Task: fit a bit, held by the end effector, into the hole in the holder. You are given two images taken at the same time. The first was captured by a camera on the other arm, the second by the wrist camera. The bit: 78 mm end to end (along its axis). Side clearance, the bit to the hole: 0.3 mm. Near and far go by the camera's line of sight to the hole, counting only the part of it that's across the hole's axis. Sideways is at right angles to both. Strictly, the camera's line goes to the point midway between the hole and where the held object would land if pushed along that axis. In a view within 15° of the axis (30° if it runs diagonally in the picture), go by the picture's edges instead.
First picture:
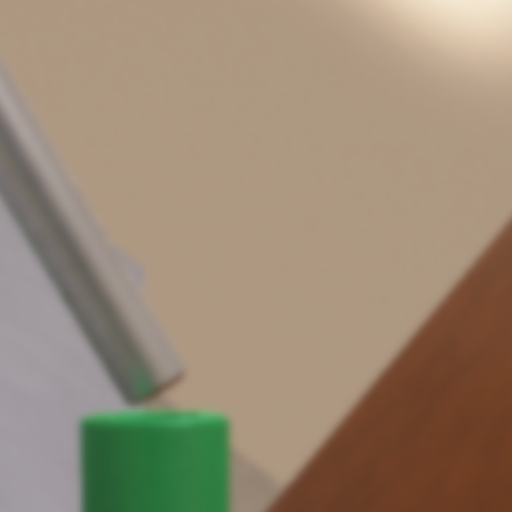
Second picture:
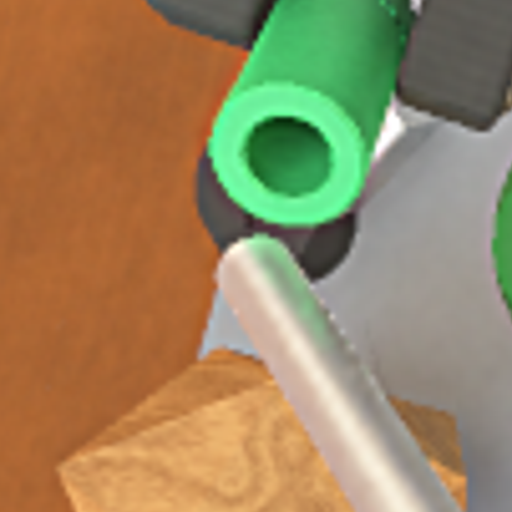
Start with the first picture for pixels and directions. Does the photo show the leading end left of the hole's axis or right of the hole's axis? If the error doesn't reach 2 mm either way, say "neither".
neither
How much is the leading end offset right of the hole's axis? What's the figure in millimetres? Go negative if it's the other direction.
0.4
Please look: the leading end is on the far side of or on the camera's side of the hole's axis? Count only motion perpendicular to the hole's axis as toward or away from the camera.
Far side
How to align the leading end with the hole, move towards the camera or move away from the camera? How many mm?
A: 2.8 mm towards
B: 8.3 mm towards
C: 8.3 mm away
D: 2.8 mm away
B
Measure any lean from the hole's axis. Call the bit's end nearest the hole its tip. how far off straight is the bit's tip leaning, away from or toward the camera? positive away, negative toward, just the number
+3°
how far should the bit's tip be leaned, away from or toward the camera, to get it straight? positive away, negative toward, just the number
-3°
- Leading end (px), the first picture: (159, 391)
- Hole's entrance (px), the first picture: (154, 414)
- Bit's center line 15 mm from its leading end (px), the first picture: (58, 223)
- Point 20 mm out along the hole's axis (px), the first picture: (150, 132)
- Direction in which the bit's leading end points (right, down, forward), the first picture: [0.51, 0.85, 0.09]
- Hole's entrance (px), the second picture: (288, 159)
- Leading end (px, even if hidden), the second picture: (251, 265)
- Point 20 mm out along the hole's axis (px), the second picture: (229, 299)
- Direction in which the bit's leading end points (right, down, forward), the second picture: [-0.49, -0.60, 0.63]
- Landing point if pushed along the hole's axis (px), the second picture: (255, 257)
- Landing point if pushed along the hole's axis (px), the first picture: (159, 407)
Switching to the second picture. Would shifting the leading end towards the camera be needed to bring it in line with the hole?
Yes
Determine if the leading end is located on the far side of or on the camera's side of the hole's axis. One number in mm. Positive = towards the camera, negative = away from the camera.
-8.3
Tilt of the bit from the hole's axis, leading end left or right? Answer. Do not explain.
Left
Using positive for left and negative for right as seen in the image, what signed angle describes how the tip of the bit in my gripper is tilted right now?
30°
